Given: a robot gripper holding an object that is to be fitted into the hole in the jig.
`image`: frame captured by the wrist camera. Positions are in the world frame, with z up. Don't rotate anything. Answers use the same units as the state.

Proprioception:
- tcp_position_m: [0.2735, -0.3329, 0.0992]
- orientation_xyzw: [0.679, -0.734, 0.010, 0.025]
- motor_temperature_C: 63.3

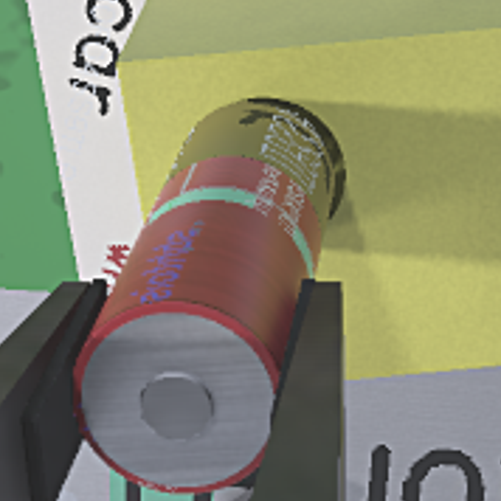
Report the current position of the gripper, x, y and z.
[0.2735, -0.3329, 0.0992]
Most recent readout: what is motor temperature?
63.3 C
